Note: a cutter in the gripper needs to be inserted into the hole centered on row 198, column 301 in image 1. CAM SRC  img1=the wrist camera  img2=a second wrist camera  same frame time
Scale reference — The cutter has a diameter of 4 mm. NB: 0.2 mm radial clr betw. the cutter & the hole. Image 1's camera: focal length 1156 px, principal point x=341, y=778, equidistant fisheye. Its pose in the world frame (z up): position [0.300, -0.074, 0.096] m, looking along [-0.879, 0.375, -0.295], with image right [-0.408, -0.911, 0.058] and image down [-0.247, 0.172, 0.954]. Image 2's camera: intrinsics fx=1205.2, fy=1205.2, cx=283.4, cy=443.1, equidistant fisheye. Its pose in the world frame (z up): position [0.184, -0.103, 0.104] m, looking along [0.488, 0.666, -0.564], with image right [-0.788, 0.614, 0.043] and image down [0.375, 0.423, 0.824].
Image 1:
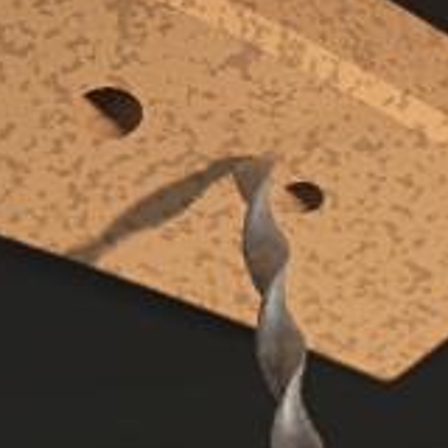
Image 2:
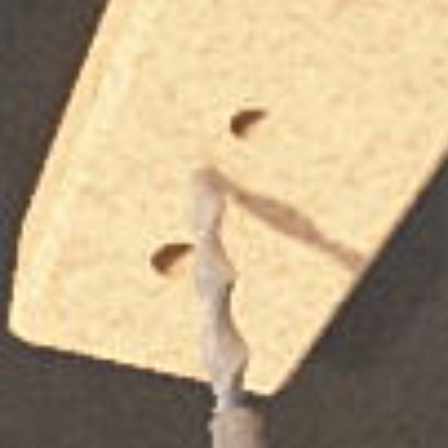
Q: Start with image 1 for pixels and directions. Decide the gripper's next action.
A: Tilt the cutter's tail end 5.3° left and 6.4° to the near side, pivoting on its leading end. Move the cutter 4.2 mm right and 6.0 mm to the far side. Then guide it straight in.
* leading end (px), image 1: x=253, y=165
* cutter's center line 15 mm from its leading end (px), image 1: x=274, y=298
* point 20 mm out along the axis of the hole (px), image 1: x=310, y=362
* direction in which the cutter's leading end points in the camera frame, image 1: [-0.15, -0.97, 0.18]
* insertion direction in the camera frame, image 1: [-0.06, -0.95, 0.30]
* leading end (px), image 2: x=203, y=180
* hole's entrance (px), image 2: x=252, y=125
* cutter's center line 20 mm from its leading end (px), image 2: x=222, y=320
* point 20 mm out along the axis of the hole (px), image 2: x=258, y=281
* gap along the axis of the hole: 1.6 mm
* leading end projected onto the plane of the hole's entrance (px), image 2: x=203, y=169
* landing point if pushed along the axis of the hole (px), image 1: x=253, y=153
